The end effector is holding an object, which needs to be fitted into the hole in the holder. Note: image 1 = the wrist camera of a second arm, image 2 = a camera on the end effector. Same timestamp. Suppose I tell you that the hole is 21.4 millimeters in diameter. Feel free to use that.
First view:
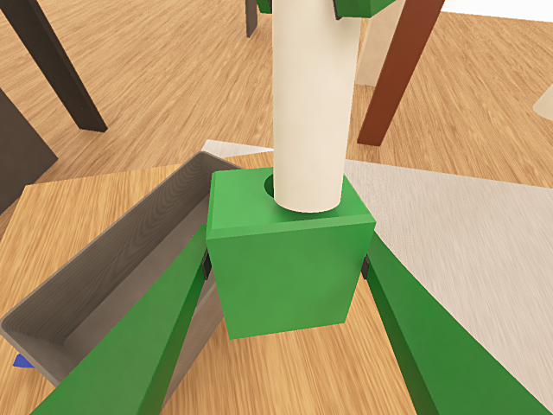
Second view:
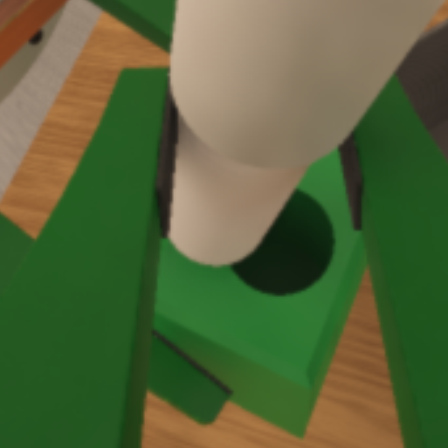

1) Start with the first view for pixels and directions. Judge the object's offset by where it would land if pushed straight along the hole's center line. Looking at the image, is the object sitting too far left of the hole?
No

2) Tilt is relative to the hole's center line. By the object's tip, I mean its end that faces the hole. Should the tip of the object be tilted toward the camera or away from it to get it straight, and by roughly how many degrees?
Away from the camera, 11°

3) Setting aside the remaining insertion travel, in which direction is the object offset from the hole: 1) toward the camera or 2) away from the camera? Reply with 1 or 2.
1

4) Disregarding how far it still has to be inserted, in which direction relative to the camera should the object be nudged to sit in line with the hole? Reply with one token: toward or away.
away
